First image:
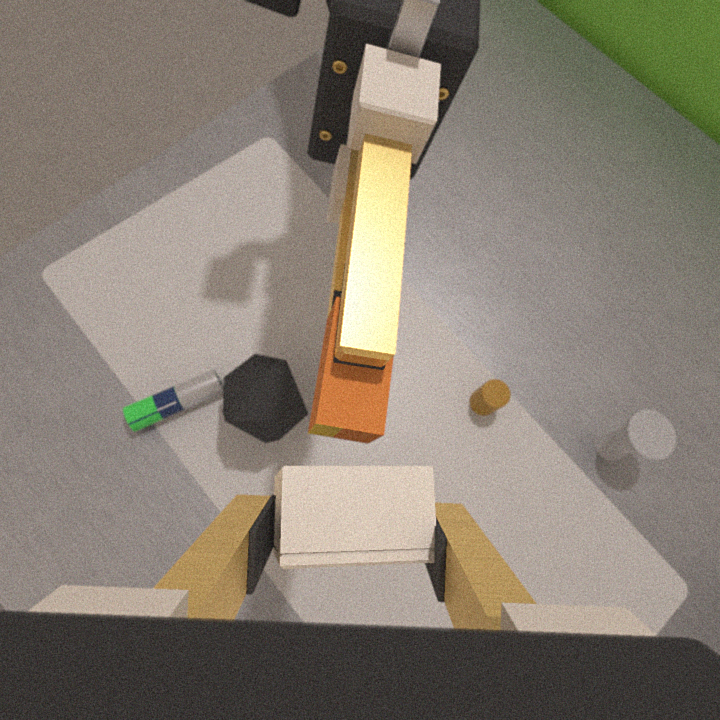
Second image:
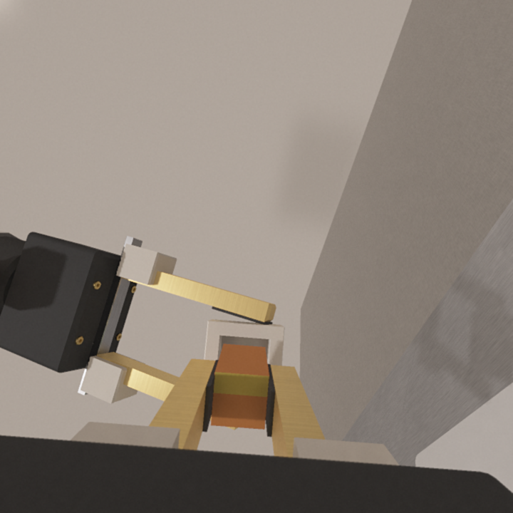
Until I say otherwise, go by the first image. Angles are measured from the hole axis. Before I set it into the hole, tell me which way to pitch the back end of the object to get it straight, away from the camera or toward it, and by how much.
Toward the camera by 2°
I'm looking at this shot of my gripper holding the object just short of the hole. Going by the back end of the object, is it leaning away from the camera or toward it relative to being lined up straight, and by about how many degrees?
Away from the camera, 2°
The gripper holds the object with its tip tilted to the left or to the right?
The tip is tilted to the left.
